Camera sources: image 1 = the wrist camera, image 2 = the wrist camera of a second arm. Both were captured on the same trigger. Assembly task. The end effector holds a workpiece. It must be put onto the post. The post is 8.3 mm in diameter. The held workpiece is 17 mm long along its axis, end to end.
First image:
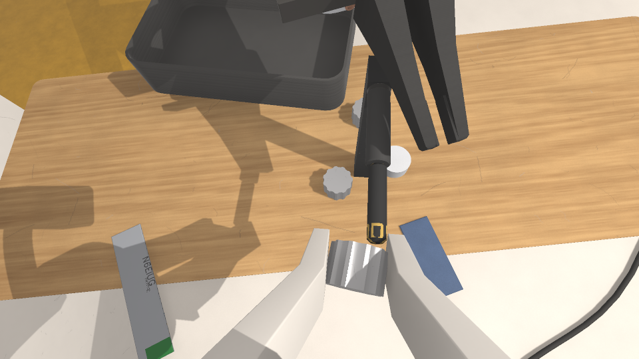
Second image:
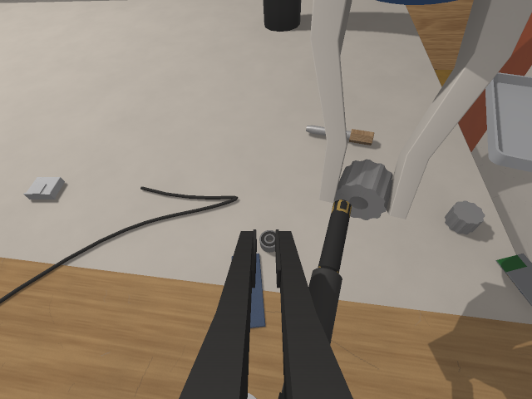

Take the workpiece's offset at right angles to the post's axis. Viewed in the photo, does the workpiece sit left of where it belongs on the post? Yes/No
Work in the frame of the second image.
No
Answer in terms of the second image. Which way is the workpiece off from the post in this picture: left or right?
right
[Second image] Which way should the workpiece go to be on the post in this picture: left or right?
left
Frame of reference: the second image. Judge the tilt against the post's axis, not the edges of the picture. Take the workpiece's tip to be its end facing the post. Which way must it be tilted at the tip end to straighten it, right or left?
right
